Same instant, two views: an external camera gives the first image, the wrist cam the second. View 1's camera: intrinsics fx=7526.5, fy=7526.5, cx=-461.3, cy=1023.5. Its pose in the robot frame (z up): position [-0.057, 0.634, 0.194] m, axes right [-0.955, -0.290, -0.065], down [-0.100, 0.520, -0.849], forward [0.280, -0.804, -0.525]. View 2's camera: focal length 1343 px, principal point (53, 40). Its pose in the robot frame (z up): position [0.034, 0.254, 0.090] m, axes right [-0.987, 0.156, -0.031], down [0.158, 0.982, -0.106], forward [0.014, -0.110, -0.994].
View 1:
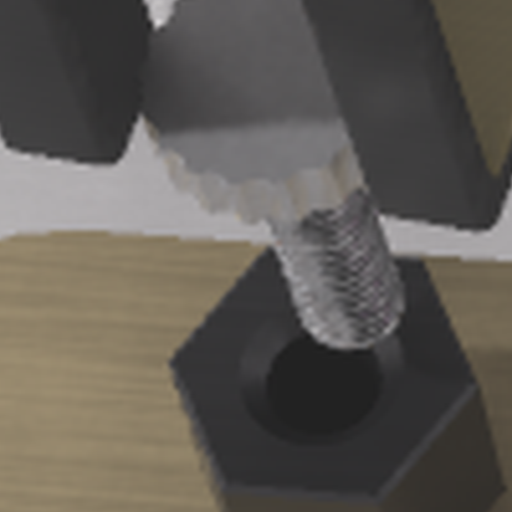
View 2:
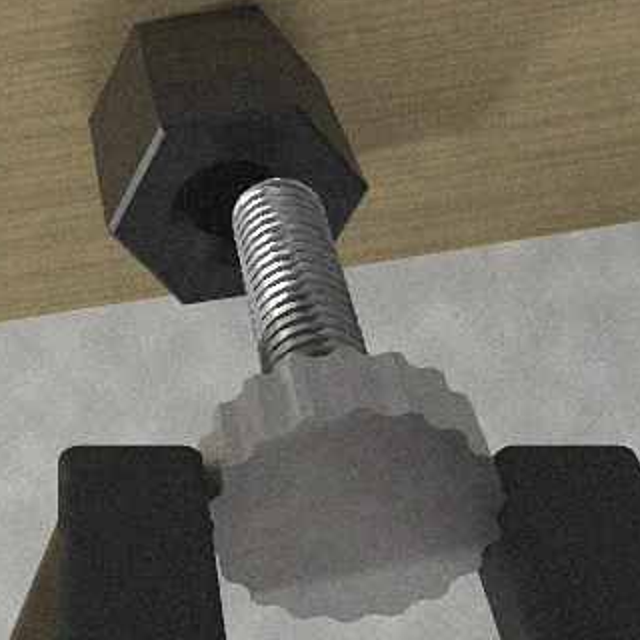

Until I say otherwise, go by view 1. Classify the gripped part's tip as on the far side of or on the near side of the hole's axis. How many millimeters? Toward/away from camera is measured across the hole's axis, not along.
1.4 mm to the far side

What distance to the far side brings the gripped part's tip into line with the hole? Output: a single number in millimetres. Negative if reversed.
-1.4

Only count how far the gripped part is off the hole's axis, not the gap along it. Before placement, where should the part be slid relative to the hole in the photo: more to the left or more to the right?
It should be slid more to the left.

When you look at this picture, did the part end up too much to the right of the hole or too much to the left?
right

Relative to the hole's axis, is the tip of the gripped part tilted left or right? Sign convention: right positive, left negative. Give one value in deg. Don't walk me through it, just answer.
2.1

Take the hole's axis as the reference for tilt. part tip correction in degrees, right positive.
-2.1

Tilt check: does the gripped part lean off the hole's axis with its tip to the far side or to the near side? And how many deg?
4.1° to the near side

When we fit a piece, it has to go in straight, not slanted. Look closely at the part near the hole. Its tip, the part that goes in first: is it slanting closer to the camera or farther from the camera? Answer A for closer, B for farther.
A
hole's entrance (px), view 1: (321, 371)
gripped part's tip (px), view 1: (353, 306)
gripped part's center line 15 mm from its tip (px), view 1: (303, 169)
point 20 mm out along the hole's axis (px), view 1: (272, 208)
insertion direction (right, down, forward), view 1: [0.23, 0.37, 0.90]
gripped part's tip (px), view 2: (277, 213)
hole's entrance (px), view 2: (238, 212)
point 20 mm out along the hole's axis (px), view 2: (306, 435)
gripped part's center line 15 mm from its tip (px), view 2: (317, 373)
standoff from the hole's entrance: 3.7 mm
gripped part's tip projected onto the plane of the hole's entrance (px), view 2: (265, 179)
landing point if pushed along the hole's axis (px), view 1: (361, 336)
